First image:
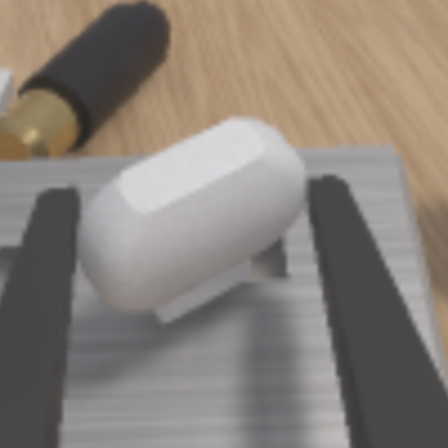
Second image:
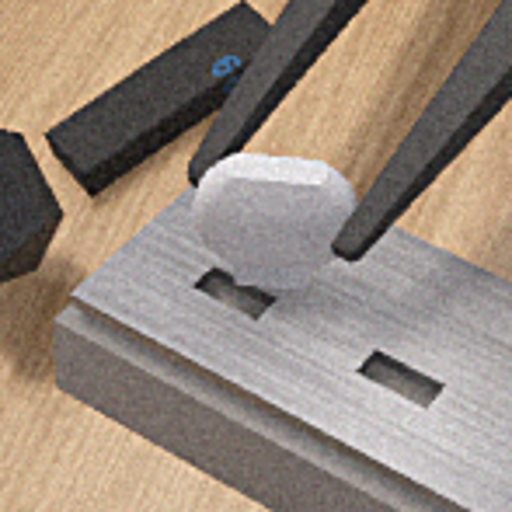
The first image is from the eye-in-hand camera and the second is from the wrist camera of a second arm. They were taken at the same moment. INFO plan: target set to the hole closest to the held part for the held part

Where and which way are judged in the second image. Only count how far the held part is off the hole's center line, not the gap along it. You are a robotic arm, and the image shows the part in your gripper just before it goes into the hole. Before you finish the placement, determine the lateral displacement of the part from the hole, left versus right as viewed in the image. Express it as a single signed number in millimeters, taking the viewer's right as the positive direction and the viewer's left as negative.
+7.4 mm
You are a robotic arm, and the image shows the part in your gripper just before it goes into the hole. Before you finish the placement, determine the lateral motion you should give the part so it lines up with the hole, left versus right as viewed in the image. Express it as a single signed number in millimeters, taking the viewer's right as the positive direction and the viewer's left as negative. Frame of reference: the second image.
-7.4 mm
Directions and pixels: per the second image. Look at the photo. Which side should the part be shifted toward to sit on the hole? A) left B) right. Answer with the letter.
A
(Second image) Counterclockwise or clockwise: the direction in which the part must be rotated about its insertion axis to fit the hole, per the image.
clockwise
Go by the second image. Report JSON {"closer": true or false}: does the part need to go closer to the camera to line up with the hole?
{"closer": true}
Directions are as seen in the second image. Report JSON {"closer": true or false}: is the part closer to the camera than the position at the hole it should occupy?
{"closer": false}
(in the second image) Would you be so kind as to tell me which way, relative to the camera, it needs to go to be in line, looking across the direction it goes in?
Toward the camera
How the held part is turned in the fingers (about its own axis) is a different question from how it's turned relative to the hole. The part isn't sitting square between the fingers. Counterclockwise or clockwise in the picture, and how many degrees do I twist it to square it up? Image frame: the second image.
Clockwise, 29°
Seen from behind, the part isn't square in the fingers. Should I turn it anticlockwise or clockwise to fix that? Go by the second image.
clockwise
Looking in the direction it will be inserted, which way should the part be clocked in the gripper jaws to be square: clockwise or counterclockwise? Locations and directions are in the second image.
Clockwise
